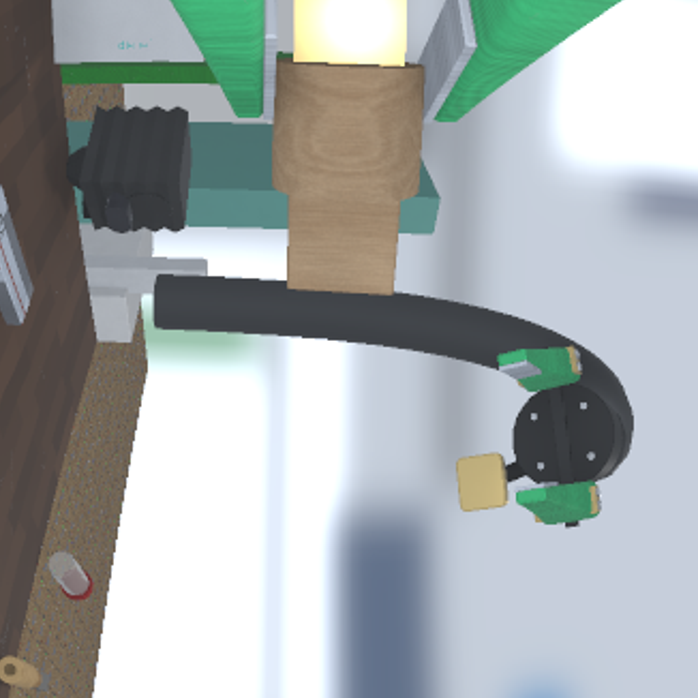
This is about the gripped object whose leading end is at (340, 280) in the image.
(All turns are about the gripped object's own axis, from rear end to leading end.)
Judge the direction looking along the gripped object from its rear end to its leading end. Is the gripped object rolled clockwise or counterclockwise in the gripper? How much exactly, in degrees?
clockwise, 9 degrees

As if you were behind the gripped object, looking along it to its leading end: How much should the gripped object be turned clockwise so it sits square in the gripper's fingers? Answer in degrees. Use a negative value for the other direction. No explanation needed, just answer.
-9
